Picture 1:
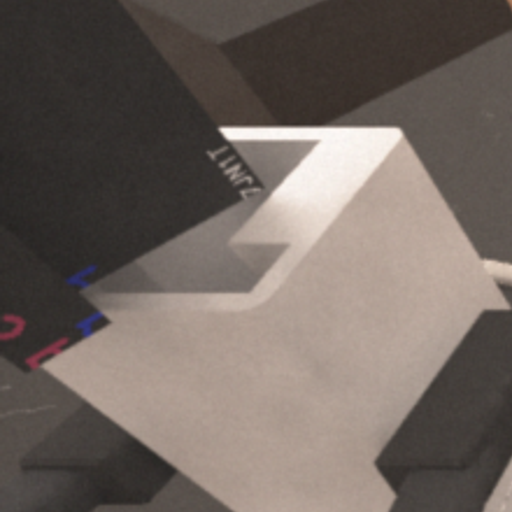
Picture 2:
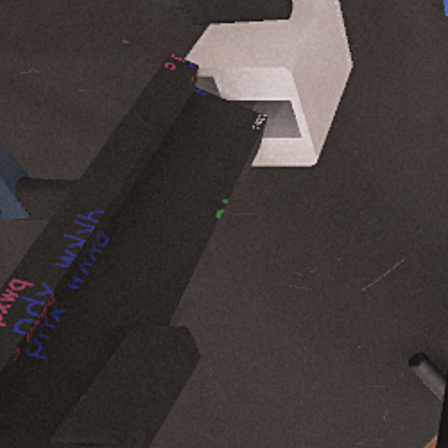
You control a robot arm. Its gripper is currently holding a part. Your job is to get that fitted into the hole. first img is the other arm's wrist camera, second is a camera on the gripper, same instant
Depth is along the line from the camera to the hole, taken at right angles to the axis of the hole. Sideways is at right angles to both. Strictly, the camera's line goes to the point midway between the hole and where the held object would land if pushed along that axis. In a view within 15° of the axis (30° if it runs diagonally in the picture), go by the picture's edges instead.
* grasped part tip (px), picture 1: (106, 237)
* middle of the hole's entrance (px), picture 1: (205, 208)
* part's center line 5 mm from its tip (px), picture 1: (63, 195)
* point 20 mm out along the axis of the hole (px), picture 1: (33, 16)
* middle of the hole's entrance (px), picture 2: (250, 119)
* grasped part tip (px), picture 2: (216, 113)
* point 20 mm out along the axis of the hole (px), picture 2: (223, 171)
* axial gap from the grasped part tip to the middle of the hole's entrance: 2 mm
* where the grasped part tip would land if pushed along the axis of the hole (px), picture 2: (219, 107)
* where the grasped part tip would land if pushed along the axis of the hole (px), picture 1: (125, 255)

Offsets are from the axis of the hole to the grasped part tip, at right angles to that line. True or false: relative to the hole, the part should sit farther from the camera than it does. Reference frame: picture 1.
True

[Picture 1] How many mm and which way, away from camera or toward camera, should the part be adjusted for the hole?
1 mm away from the camera.

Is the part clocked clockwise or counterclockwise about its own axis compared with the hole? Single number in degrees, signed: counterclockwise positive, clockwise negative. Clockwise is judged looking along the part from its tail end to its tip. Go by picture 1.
-29

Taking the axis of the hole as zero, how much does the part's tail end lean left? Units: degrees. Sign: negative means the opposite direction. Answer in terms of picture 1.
-1

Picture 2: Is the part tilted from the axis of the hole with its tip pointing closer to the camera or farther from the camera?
closer

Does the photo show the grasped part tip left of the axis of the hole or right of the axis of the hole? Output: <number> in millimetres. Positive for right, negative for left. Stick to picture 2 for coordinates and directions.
-7

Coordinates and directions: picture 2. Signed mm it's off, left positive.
7 mm
